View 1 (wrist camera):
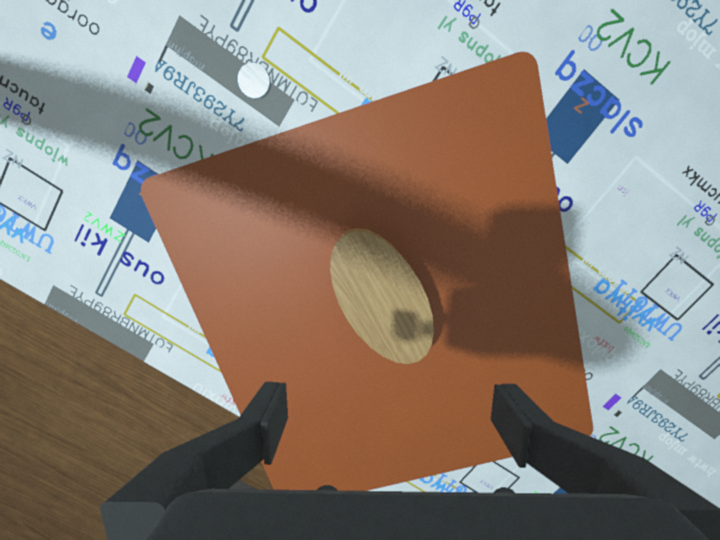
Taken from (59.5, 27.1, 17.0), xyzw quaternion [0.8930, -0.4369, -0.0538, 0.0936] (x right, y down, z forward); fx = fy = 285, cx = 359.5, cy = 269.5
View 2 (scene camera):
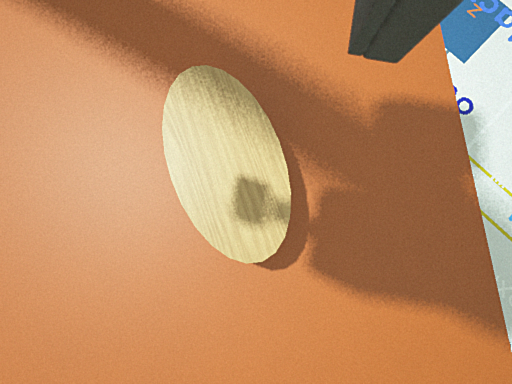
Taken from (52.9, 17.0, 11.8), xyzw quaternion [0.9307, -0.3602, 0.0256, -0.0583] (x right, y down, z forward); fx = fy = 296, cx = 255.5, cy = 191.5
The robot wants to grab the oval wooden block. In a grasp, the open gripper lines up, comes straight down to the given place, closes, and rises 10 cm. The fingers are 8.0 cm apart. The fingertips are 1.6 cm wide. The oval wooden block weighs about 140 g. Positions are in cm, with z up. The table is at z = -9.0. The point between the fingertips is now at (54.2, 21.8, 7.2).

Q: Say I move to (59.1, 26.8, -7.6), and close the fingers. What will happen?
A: The fingers miss it, and close on air.
